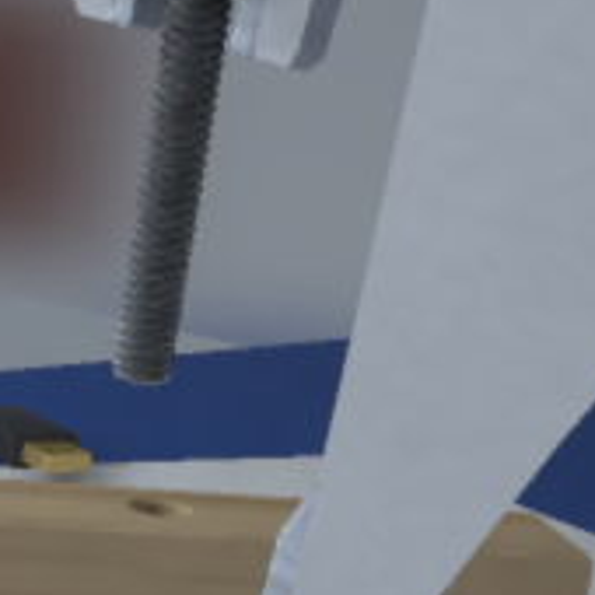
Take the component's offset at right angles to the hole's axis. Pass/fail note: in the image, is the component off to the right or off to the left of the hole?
Off to the left

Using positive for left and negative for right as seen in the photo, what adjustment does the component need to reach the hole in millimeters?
-3.2 mm

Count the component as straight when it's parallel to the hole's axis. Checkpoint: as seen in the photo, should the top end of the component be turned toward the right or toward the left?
left

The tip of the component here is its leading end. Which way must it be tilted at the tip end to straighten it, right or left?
right

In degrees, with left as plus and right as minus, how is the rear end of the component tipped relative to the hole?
-3.1°

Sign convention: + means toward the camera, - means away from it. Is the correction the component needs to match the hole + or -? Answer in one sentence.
The correction is -.

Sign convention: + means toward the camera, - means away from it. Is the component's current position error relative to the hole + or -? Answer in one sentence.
The error is +.

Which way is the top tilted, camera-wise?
Toward the camera.

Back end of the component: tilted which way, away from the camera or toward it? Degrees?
Toward the camera, 16.4°
